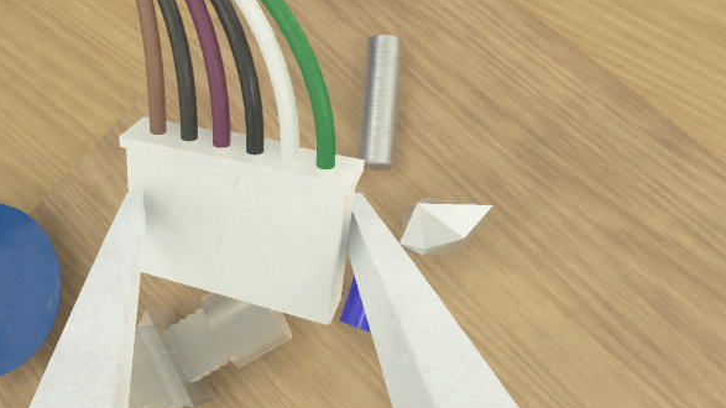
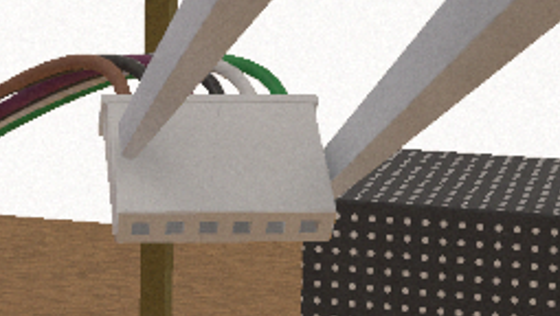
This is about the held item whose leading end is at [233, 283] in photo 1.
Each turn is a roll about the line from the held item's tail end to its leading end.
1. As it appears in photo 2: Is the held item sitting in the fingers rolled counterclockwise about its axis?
yes

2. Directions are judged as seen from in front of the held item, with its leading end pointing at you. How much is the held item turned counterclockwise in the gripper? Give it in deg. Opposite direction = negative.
+25

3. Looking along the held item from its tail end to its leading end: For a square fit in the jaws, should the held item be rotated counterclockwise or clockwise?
counterclockwise

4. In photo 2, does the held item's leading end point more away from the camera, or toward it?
toward
